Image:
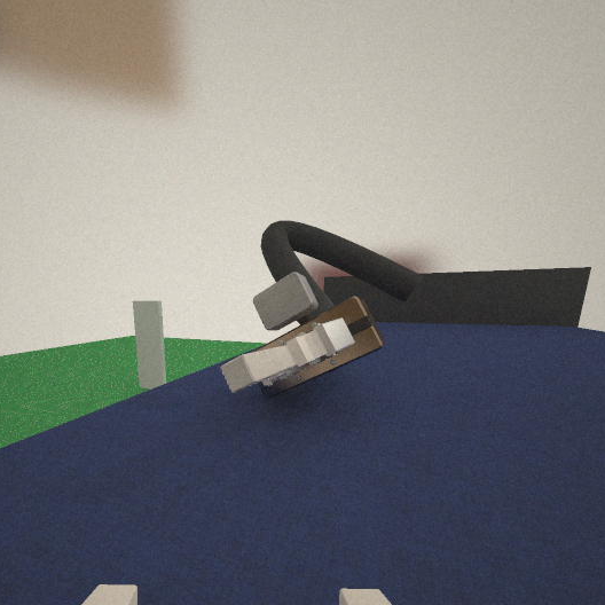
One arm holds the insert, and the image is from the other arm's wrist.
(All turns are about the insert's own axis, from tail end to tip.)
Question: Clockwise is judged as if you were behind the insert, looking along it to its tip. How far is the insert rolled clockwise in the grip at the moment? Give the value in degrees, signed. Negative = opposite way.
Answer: 0
